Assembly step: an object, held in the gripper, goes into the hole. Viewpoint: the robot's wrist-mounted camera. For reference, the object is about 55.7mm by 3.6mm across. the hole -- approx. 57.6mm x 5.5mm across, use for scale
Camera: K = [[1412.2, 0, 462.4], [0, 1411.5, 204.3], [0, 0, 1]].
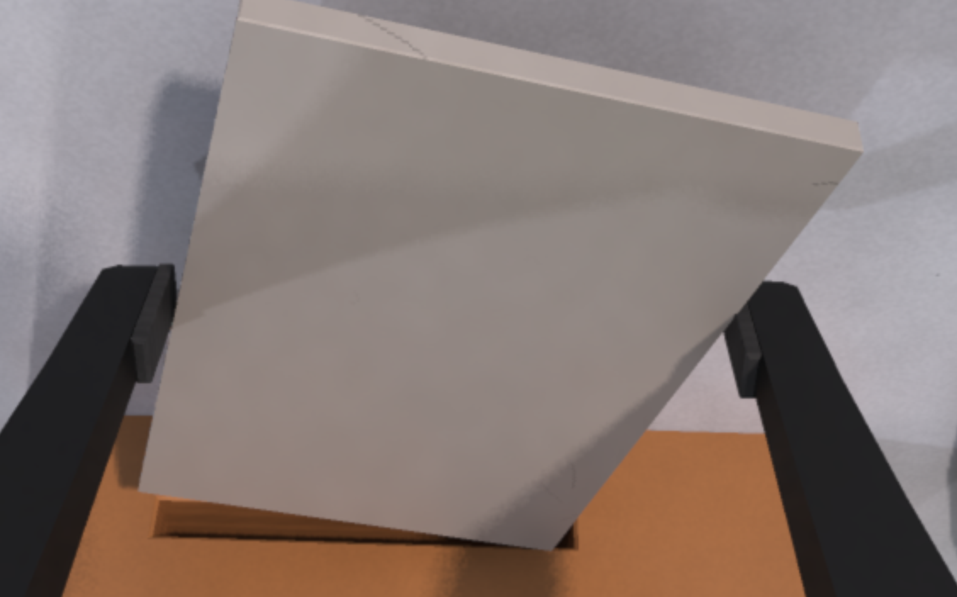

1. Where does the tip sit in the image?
[351, 510]
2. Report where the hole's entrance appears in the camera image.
[364, 522]
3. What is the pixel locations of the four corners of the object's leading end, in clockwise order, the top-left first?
[142, 467], [550, 527], [551, 551], [137, 492]
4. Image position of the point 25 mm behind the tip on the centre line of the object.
[394, 421]
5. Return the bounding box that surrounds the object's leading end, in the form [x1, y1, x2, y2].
[137, 467, 551, 551]
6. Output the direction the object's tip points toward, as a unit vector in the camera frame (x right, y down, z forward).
[-0.27, 0.59, 0.76]
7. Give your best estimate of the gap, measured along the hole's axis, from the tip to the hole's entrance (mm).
7
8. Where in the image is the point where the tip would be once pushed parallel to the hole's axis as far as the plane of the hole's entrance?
[353, 534]
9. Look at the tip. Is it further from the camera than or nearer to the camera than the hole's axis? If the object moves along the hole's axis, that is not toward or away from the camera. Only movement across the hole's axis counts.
nearer
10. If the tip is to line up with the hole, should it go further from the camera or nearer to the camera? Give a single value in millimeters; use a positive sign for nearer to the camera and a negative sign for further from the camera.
-2
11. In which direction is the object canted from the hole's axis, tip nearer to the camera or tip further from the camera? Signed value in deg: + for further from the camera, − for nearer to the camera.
4
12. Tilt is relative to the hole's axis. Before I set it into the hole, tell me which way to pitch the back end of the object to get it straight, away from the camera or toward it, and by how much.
Away from the camera by 4°
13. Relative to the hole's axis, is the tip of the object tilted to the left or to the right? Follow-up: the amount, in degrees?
14° left
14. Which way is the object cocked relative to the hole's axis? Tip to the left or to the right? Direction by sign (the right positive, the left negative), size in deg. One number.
-14
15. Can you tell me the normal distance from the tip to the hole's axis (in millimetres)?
2
